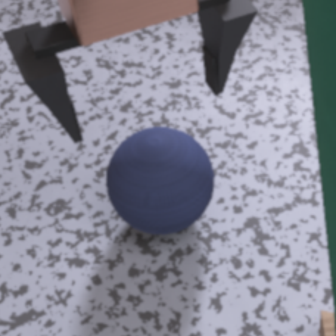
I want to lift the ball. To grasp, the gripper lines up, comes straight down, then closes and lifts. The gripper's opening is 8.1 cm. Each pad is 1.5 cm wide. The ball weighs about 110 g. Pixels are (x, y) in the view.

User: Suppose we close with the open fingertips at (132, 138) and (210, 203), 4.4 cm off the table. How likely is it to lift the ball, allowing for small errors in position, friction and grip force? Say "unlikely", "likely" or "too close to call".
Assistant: likely
